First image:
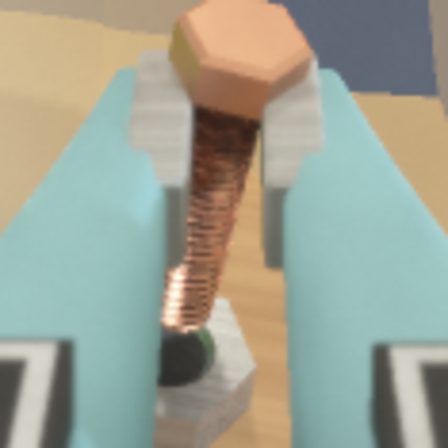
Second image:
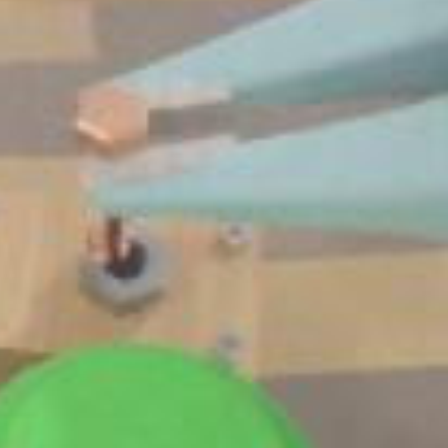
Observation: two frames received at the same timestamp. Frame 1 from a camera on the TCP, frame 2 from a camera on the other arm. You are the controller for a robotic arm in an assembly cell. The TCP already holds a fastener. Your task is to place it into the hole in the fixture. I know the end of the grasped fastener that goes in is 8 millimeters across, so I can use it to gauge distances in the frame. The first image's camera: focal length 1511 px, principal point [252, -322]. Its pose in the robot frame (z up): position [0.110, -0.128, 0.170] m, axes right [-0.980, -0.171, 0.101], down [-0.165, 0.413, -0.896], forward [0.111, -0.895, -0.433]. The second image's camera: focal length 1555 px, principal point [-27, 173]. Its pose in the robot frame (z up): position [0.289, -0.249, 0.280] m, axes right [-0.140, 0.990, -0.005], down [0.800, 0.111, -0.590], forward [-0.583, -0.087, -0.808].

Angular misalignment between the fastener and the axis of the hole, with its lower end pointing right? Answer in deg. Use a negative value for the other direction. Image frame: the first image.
-6

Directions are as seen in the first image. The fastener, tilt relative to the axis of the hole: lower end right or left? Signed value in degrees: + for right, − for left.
-6

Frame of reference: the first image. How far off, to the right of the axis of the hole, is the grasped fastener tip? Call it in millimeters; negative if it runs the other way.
+0.3

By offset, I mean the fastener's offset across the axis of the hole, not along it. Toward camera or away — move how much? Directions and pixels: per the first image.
3.2 mm toward the camera.

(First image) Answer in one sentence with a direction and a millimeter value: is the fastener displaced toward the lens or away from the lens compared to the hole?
It is displaced 3.2 mm away from the lens.

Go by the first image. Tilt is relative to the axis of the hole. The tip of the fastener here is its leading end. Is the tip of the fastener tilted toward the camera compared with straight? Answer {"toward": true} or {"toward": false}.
{"toward": true}

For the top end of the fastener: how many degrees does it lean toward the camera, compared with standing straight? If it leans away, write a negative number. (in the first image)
-3°
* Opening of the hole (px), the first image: [170, 348]
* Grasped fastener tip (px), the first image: [177, 305]
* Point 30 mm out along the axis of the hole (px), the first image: [193, 140]
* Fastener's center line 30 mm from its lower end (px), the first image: [230, 91]
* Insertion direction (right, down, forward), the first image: [-0.10, 0.90, 0.43]
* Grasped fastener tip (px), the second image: [108, 248]
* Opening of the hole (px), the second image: [123, 259]
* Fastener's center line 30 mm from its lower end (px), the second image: [110, 140]
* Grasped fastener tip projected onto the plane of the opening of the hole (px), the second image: [106, 257]
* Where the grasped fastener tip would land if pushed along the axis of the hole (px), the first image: [175, 325]

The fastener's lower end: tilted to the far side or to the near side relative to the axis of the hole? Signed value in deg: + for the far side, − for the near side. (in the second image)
-5

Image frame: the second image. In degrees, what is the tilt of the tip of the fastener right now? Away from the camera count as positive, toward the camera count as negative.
-5°
